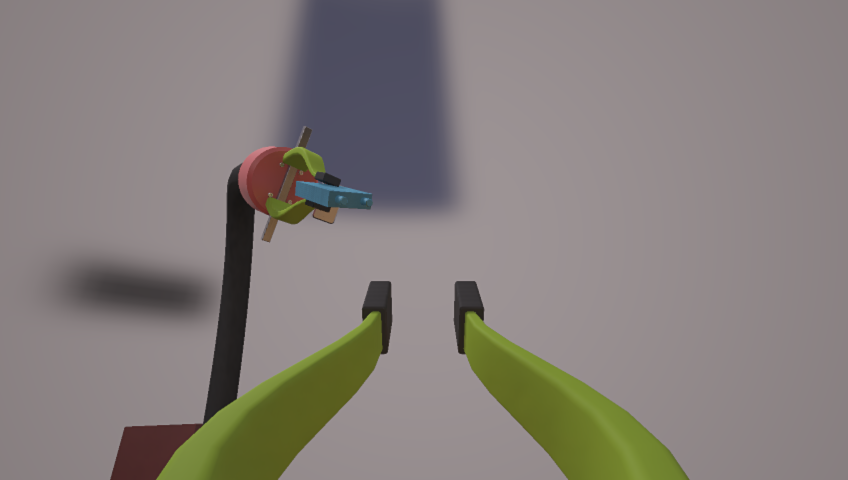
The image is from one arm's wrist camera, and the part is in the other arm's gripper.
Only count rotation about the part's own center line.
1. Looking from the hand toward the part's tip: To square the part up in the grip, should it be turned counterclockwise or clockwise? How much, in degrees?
counterclockwise, 17°

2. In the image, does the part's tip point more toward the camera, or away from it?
toward

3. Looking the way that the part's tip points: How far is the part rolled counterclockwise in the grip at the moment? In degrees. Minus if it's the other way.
-17

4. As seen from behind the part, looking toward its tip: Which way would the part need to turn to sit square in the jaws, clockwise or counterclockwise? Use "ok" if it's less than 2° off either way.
counterclockwise

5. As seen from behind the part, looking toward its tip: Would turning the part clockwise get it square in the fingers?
no
